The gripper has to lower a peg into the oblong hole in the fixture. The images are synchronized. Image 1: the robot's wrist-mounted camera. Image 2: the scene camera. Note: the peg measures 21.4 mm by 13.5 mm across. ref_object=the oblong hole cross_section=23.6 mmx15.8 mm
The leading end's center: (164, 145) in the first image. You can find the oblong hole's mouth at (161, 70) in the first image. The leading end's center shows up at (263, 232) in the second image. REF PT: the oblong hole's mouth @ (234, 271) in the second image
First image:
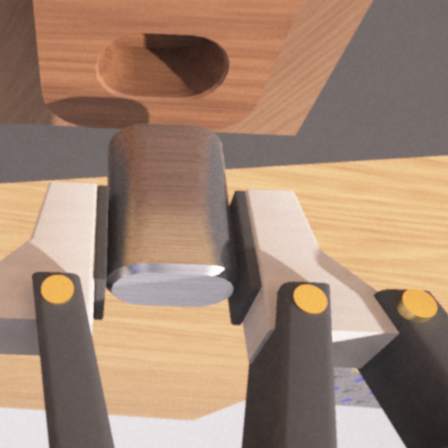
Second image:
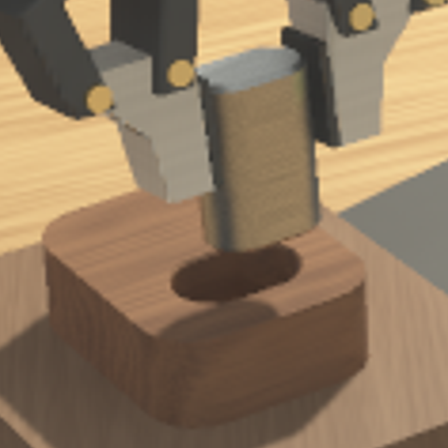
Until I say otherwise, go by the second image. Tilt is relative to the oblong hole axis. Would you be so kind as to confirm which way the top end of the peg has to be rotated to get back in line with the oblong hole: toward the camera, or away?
Toward
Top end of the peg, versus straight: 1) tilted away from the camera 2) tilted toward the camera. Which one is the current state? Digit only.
1
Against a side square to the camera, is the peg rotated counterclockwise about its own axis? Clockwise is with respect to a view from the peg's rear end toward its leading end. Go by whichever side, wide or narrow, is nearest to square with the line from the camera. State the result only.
Yes
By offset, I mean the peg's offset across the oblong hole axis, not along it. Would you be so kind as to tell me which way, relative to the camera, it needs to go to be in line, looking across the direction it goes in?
Away from the camera
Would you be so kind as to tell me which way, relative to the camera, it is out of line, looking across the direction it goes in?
Toward the camera
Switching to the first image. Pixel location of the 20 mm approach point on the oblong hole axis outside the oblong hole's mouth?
(164, 158)
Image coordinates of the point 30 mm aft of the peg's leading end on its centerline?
(171, 285)
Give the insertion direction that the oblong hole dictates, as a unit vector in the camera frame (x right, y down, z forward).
[0.04, -0.89, 0.46]
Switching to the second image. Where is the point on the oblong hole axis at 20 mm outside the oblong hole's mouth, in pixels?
(228, 170)
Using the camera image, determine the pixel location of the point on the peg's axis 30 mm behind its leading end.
(246, 70)
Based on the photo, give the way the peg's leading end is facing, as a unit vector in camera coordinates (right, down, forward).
[0.11, 0.93, 0.36]
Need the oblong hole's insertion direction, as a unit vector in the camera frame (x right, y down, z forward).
[0.07, 0.90, 0.44]
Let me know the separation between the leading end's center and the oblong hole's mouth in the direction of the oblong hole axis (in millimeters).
11.2 mm
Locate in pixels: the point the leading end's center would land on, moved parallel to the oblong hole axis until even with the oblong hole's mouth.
(266, 288)
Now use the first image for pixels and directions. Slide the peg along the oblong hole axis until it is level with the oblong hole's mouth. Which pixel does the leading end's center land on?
(162, 100)
